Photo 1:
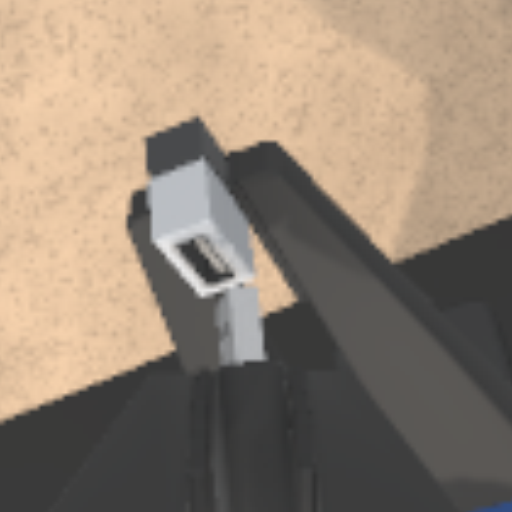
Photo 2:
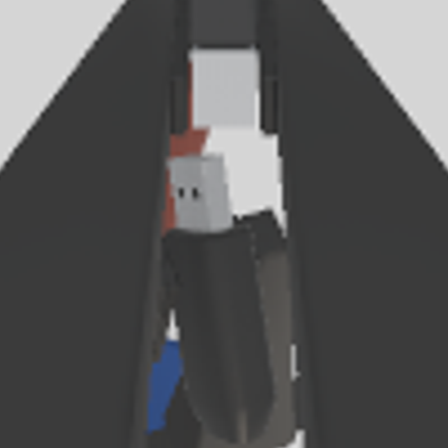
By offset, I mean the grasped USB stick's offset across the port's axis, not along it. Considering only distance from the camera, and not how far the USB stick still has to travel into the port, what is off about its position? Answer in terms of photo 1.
It is too close to the camera

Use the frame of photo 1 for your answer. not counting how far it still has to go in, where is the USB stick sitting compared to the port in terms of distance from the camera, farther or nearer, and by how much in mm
nearer, 3.3 mm

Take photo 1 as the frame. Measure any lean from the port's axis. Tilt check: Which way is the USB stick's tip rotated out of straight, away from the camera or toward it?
The tip is rotated 22° toward the camera.

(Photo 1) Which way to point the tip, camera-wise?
Away from the camera.

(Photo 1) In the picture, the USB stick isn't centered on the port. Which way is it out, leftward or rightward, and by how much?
Rightward, 4.1 mm
